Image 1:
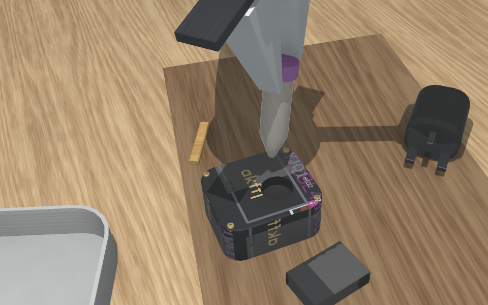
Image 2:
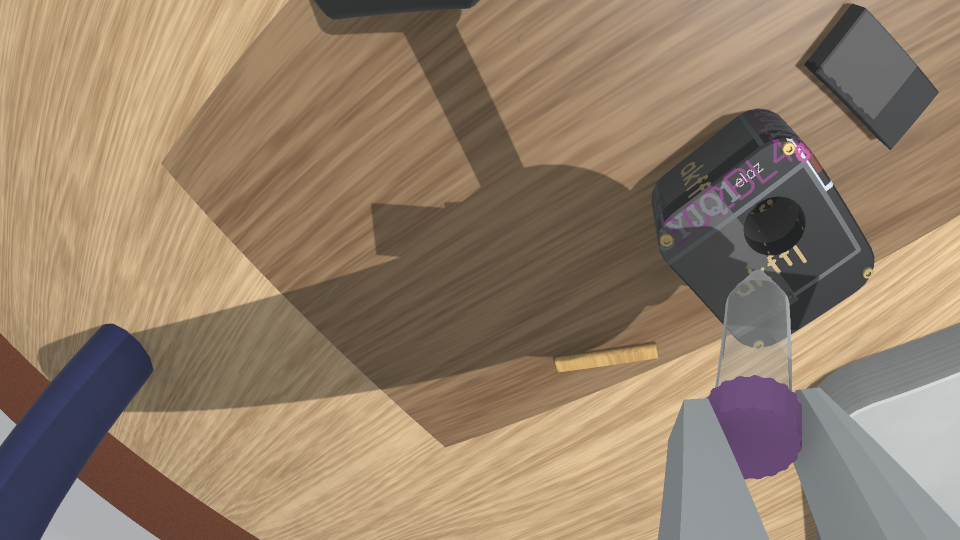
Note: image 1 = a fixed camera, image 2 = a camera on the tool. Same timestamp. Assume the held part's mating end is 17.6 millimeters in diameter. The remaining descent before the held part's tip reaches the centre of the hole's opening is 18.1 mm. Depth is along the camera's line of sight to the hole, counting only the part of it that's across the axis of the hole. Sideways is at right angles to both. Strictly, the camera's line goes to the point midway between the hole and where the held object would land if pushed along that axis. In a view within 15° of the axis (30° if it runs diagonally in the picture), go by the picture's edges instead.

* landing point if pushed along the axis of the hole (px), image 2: [745, 243]
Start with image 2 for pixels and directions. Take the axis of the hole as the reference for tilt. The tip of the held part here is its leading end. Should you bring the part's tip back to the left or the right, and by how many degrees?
The left, 11°
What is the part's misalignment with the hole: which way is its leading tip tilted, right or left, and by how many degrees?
Right, 11 degrees
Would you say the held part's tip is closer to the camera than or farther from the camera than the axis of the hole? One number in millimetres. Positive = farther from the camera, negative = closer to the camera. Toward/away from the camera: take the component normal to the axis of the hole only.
0.9
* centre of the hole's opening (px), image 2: [775, 226]
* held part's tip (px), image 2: [758, 276]
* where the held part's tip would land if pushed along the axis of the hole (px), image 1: [272, 176]
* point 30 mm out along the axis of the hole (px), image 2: [802, 282]
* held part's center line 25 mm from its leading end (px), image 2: [756, 328]
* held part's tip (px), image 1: [271, 155]
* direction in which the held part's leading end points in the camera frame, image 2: [0.42, -0.52, 0.75]
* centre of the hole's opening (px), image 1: [277, 188]
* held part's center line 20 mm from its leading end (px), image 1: [274, 127]
